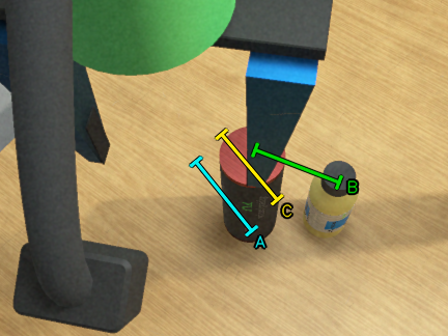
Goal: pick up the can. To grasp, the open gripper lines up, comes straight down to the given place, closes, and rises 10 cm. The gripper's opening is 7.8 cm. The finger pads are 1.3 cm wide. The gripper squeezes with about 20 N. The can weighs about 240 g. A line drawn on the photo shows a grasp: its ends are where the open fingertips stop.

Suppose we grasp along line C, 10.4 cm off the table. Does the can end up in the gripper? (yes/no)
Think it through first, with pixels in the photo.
Open fingertips: (221, 134) and (277, 199)
Way in: clear.
The fingers overlap it by 3.0 cm from their tips.
Width at the pads: 5.4 cm
Once gripped, the pads press on it head-on.
Weight: about 240 g
Center of mass: (250, 190), 0.1 cm horizontally from the middle of where it's gripped
The pads can hold that.
Answer: yes
